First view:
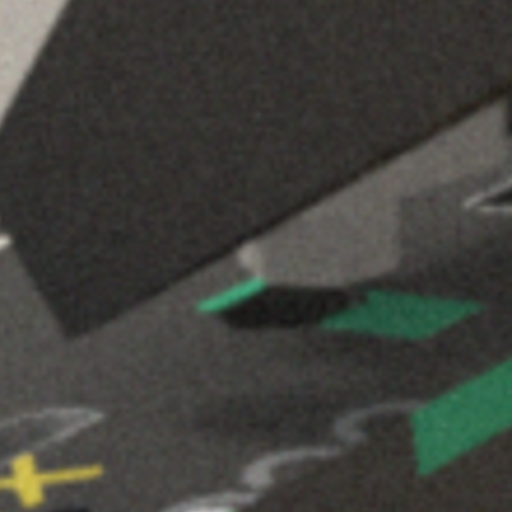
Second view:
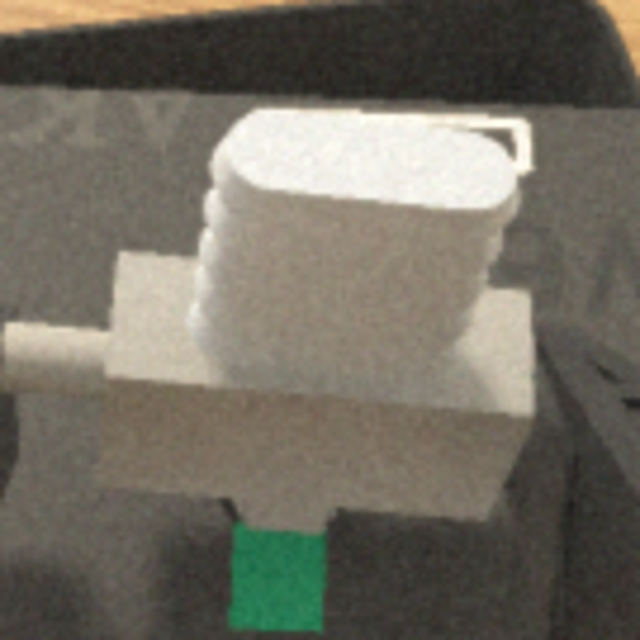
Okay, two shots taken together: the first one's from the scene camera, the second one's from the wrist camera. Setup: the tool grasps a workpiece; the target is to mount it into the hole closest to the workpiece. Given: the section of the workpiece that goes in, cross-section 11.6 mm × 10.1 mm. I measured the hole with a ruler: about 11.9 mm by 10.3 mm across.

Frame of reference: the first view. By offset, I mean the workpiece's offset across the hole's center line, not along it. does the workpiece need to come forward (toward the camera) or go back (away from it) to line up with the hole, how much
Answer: back, 1 mm
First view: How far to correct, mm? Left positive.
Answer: 2 mm
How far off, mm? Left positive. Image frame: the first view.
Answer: -2 mm
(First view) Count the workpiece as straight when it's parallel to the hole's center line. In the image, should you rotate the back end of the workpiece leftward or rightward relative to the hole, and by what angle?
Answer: Leftward, 7°
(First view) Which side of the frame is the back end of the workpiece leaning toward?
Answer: Right
